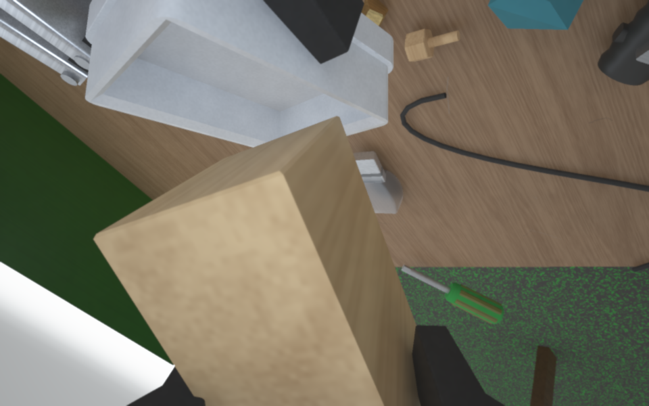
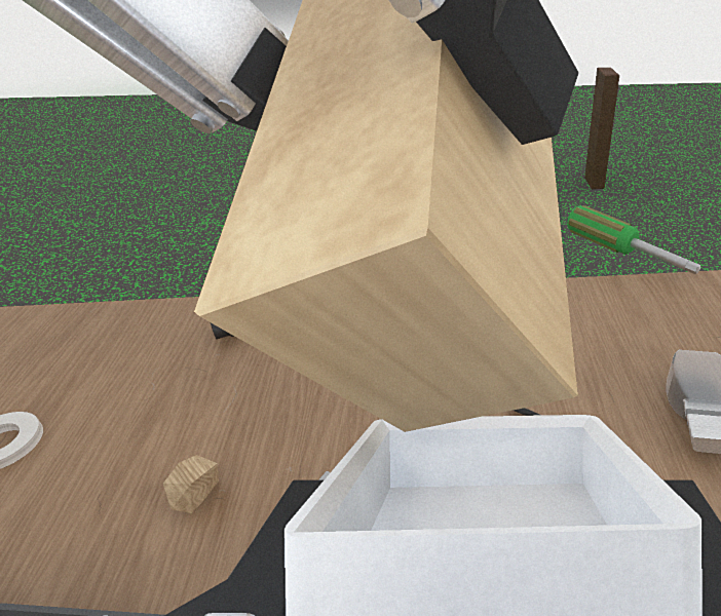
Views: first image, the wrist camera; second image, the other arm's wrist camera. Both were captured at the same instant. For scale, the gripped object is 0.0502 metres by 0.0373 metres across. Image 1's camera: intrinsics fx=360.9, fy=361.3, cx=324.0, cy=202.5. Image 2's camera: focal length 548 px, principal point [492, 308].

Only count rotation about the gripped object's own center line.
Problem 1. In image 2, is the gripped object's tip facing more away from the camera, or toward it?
toward
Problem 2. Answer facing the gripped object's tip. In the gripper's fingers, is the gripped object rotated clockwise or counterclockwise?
clockwise
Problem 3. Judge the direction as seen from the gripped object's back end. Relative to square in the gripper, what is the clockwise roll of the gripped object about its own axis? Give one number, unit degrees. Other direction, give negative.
-11
